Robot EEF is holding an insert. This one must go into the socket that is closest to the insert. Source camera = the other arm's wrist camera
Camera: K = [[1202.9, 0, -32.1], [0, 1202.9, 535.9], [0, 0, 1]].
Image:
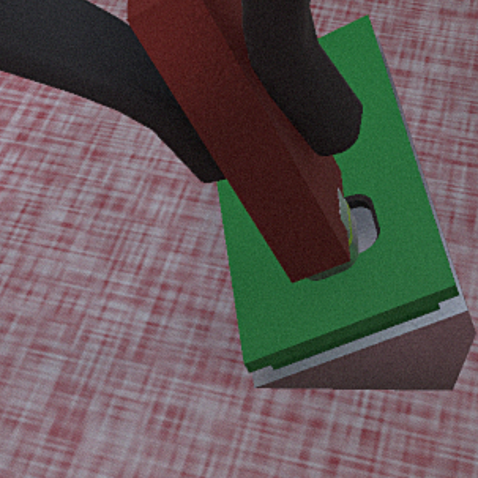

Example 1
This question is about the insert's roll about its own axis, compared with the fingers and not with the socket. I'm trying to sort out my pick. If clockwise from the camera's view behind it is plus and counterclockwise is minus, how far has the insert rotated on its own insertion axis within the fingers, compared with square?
-16.8°

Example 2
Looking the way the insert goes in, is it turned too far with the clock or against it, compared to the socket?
With it

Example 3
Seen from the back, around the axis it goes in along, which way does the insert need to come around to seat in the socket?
Counterclockwise

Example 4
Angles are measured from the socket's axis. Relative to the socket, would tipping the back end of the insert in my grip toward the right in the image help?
Yes

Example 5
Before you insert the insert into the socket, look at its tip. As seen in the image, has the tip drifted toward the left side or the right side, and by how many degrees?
The right side, 4.0 degrees

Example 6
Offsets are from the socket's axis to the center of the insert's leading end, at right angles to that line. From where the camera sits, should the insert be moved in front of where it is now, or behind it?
behind

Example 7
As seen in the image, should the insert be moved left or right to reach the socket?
Right

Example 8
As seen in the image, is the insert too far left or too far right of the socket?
Too far left

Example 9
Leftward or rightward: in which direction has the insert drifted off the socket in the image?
Leftward
